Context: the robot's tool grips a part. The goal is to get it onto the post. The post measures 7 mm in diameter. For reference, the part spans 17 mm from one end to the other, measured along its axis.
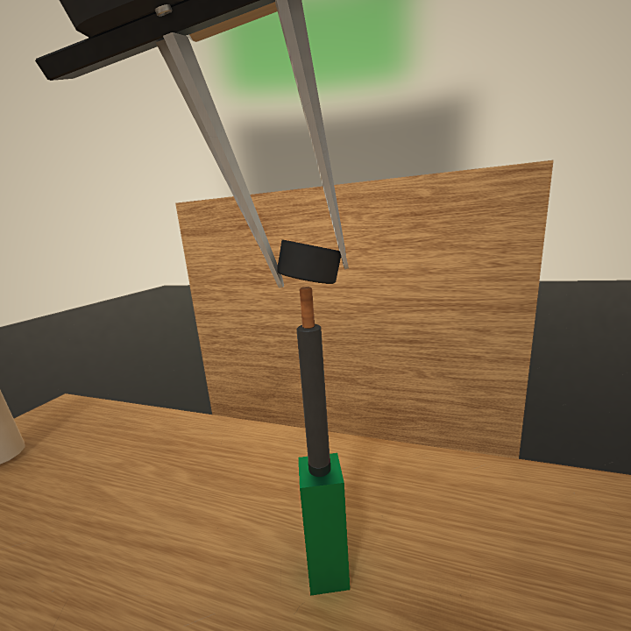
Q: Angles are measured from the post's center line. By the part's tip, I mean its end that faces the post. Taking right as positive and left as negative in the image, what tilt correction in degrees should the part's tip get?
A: 15°
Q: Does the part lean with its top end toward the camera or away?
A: away
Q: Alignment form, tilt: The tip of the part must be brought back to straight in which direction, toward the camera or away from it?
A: The tip must be brought back 3° away from the camera.
